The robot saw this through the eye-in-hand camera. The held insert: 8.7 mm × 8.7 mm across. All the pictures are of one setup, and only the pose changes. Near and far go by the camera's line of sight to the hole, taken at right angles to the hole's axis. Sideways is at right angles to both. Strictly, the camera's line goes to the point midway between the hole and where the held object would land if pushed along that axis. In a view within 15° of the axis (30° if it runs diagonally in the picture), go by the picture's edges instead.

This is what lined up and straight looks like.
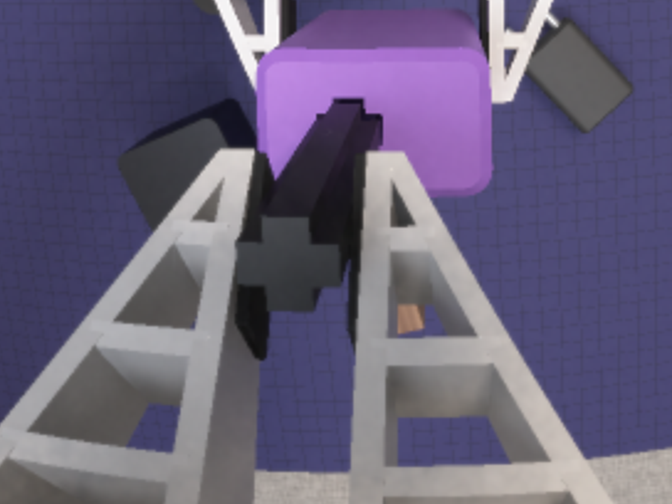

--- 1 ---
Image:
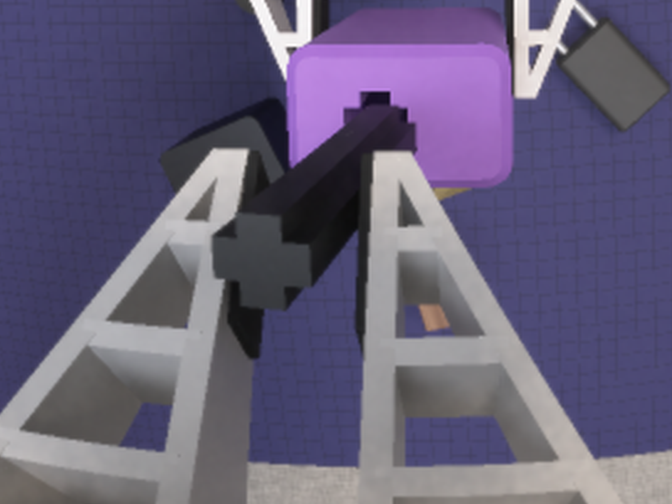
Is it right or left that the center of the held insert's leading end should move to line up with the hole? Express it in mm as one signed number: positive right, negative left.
-2.4
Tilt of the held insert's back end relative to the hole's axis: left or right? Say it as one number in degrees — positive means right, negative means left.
-6
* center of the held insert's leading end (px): [384, 136]

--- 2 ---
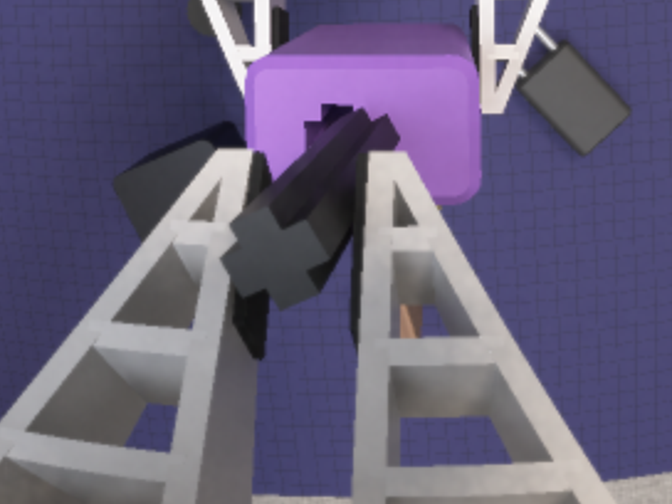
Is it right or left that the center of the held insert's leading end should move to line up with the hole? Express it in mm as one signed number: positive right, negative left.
-4.2
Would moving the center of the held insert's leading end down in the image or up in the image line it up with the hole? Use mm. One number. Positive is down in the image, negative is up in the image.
0.2
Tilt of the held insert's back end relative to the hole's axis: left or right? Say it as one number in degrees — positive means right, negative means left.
-4
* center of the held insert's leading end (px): [366, 140]

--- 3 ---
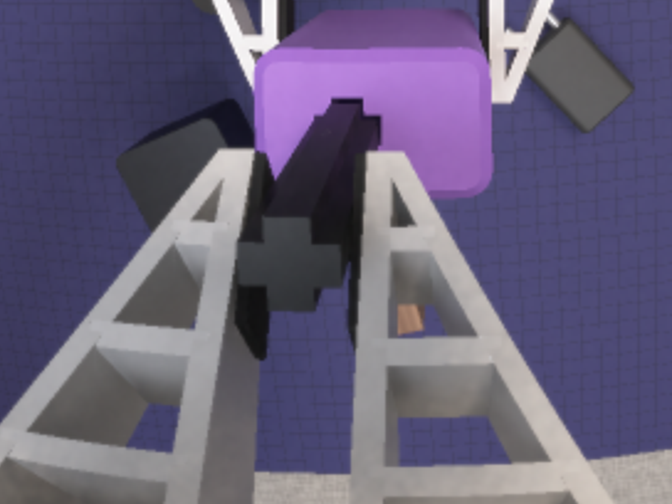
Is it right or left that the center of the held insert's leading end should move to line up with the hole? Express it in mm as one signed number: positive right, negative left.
0.2
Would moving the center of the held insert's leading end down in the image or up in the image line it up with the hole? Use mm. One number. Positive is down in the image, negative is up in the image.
-0.2
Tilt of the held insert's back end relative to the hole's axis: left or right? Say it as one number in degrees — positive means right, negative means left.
0
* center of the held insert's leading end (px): [345, 134]

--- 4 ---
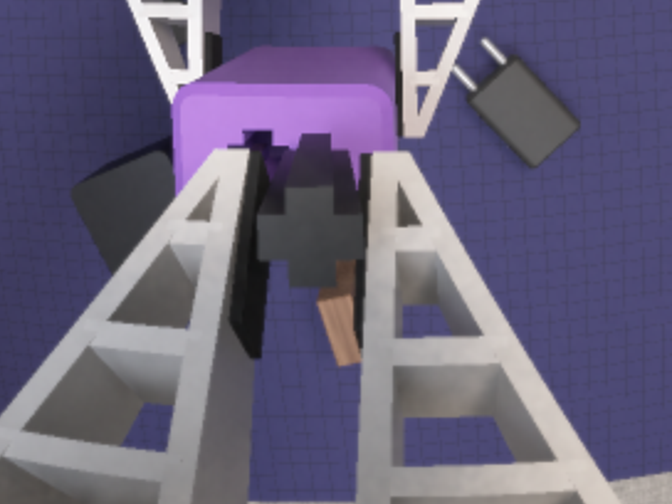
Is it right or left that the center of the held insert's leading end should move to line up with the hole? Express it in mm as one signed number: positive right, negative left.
-9.5
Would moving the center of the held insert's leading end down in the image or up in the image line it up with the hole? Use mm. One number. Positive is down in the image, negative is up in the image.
1.8
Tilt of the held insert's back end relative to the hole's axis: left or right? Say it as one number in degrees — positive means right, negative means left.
5
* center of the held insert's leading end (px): [317, 164]

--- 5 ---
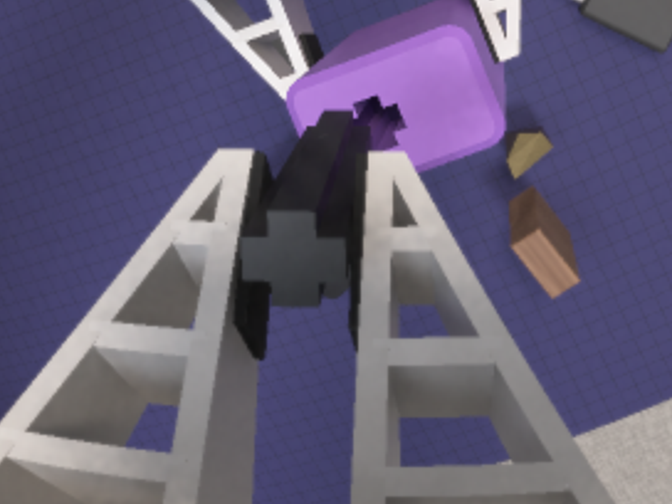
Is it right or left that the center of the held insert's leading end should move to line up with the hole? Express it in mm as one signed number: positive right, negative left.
3.3
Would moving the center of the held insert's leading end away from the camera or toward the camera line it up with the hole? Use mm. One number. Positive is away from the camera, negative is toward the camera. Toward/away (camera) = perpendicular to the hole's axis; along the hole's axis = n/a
2.5
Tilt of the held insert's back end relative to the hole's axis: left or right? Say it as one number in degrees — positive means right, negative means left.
3
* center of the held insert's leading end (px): [339, 140]

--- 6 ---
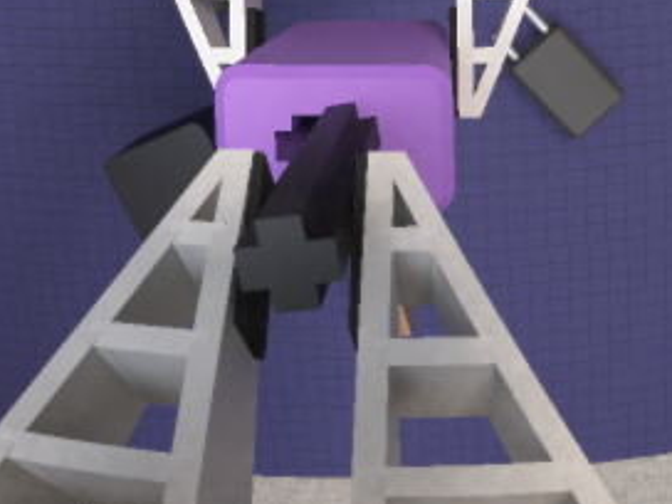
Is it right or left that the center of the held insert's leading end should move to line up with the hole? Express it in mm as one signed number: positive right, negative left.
-3.8
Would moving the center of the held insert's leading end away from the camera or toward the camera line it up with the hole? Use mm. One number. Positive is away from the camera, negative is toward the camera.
4.2
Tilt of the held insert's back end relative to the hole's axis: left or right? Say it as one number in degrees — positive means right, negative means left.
0
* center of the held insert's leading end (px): [347, 134]

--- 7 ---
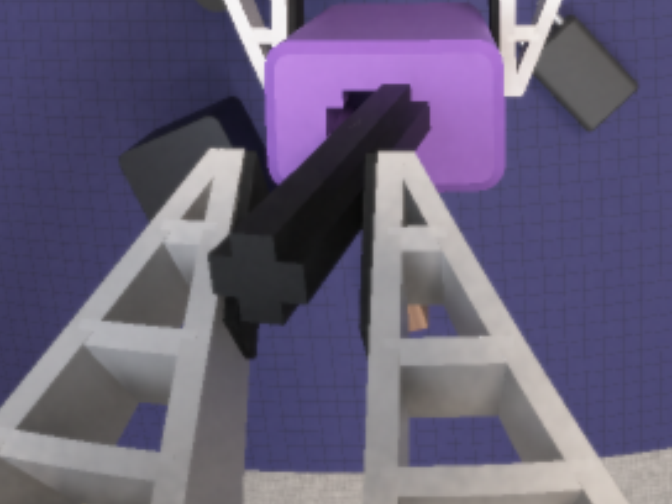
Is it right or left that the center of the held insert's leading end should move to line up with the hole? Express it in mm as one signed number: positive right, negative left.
-5.2
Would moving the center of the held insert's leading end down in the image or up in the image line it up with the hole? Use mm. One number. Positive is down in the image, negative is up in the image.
1.5
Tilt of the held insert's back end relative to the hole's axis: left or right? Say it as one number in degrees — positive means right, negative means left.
-11
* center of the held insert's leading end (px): [398, 114]
